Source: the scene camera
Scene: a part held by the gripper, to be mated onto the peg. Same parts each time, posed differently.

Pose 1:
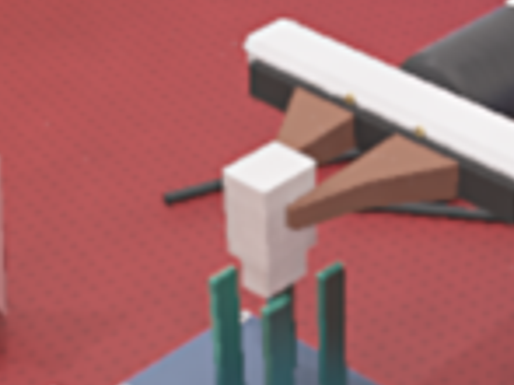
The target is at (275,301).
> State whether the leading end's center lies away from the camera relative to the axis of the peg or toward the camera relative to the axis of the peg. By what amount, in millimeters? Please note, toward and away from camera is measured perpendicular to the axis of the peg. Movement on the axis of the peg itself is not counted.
0.0 mm
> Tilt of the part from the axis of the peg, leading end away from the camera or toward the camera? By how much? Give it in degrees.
0°
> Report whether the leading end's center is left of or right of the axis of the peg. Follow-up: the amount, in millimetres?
0.0 mm
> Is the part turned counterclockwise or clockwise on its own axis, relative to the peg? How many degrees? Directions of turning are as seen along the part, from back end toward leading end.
0°
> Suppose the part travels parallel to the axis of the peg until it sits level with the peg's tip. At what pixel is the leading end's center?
(275,301)
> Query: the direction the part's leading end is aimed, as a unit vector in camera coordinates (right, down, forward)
[-0.06, 0.83, 0.56]

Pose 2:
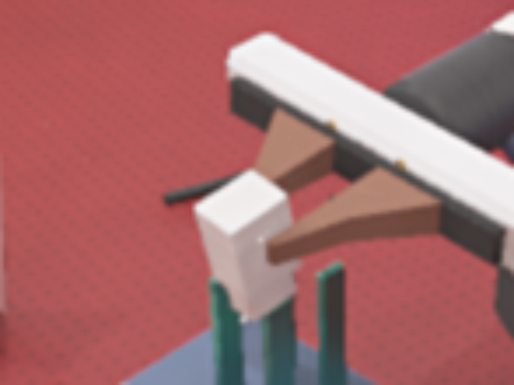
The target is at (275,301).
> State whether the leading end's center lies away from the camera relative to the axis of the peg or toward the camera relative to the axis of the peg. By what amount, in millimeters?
2.8 mm toward
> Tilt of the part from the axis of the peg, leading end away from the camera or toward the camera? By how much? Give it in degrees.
9° away
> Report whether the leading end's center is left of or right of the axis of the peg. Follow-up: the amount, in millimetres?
3.8 mm left
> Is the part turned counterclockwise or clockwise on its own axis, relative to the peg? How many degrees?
7° clockwise
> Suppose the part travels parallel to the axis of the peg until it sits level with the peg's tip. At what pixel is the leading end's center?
(265,307)
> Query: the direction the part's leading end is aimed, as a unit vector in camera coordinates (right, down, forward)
[0.05, 0.72, 0.70]

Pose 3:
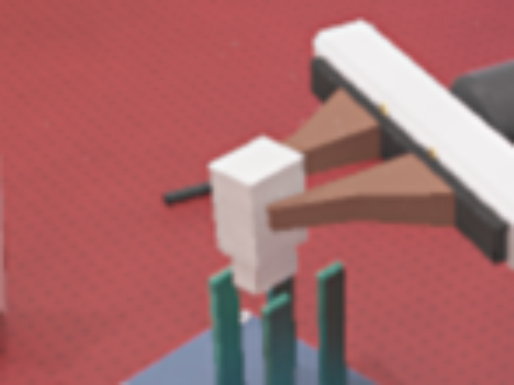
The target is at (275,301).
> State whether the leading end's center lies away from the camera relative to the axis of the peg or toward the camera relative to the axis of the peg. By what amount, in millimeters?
3.0 mm toward
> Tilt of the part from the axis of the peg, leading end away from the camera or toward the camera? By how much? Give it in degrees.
2° toward
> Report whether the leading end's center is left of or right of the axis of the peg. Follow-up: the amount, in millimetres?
3.0 mm left
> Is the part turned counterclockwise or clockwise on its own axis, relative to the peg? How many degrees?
1° clockwise
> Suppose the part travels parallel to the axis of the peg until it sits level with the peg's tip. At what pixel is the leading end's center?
(267,307)
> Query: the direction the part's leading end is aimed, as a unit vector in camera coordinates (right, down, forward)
[-0.03, 0.84, 0.54]

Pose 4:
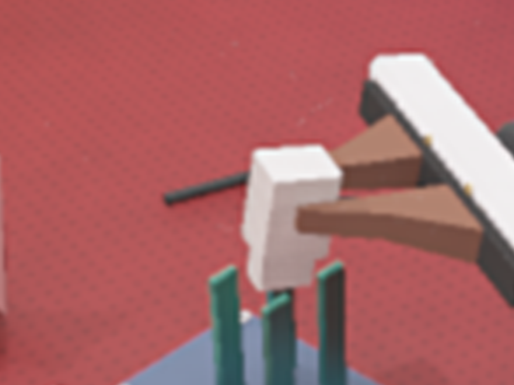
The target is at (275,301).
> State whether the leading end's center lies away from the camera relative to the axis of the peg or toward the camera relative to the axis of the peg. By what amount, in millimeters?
3.9 mm toward
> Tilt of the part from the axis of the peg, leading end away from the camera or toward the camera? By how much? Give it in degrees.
2° toward
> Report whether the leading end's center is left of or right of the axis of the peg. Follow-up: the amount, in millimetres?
1.6 mm right
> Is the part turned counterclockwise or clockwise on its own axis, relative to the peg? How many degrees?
24° clockwise
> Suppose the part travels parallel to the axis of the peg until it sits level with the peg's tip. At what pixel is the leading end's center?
(280,308)
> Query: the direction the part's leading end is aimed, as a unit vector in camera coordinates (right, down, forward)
[-0.22, 0.84, 0.50]

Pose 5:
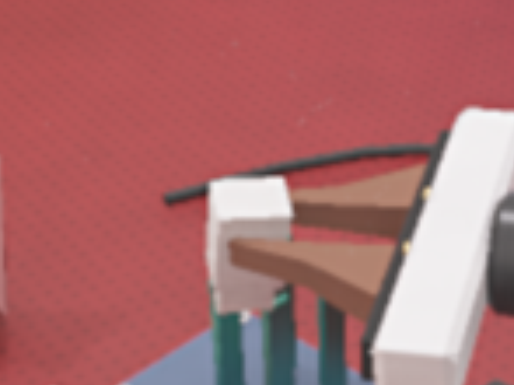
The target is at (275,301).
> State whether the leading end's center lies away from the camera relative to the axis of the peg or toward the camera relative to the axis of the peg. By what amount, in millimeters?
2.4 mm toward
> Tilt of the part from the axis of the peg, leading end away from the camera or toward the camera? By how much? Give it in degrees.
7° away
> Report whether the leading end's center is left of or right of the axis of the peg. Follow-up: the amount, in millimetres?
11.6 mm left
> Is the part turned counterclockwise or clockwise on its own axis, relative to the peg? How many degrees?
36° clockwise
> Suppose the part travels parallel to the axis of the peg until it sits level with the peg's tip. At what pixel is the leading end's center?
(243,308)
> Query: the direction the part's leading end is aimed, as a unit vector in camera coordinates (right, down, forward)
[-0.18, 0.75, 0.63]

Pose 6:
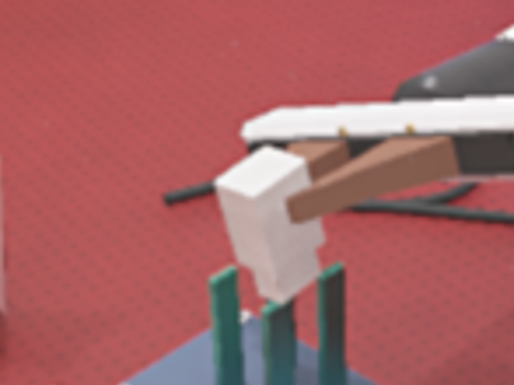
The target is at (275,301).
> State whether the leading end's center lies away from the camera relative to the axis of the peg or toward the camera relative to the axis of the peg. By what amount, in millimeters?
6.0 mm toward
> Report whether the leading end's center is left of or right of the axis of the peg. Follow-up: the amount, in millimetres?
5.5 mm right
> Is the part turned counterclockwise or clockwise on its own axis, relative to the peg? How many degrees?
1° clockwise
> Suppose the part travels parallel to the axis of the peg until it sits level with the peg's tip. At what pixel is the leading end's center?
(291,311)
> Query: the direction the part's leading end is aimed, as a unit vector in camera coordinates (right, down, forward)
[0.13, 0.82, 0.56]

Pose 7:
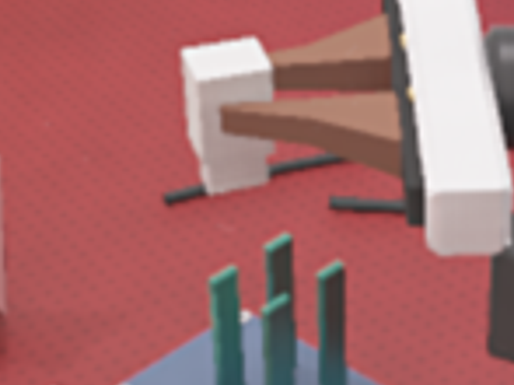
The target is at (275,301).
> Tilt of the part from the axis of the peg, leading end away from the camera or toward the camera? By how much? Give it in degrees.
2° away
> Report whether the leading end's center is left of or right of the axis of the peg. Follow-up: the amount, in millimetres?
12.0 mm left
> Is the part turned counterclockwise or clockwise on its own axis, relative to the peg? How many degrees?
29° clockwise
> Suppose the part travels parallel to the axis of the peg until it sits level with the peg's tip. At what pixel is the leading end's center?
(242,303)
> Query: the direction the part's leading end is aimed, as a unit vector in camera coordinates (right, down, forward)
[-0.06, 0.81, 0.59]

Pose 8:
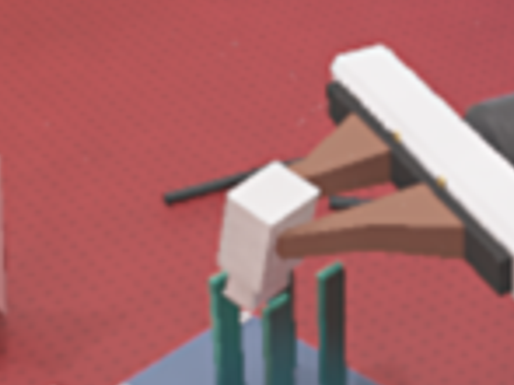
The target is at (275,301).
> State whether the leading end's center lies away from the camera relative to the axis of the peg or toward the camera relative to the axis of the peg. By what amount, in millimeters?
0.7 mm toward
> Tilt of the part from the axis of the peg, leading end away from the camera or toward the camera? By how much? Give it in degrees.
10° away
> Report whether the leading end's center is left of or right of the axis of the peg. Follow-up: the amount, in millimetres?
6.5 mm left
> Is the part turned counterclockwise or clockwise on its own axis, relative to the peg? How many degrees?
4° counterclockwise
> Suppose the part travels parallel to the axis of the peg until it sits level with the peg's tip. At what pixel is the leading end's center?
(257,304)
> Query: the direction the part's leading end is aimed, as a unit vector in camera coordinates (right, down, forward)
[-0.24, 0.71, 0.66]
